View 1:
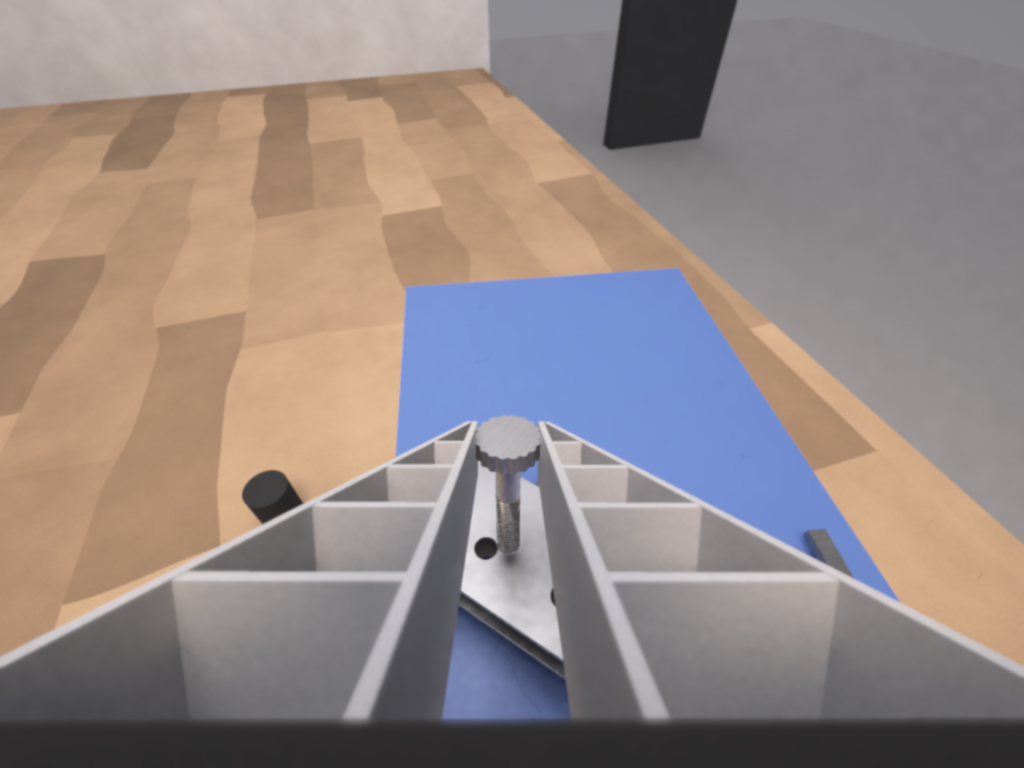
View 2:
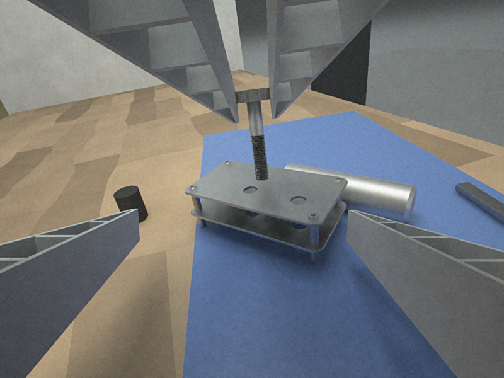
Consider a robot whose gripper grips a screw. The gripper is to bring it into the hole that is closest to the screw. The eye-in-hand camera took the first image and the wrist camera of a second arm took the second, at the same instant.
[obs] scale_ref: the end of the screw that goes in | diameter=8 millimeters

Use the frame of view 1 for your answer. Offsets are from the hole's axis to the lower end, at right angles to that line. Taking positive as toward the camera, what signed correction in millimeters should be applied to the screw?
-3 mm

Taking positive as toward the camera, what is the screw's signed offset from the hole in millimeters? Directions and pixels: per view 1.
+3 mm

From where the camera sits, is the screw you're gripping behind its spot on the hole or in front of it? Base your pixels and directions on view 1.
In front

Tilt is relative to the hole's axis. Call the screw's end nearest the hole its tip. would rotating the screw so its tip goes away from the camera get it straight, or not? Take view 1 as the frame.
yes

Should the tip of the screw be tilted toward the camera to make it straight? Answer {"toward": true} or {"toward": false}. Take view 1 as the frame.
{"toward": false}

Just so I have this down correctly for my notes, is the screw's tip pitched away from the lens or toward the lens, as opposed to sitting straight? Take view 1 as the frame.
Toward

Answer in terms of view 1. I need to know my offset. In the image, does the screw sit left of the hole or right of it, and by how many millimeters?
Right of it, 8 mm
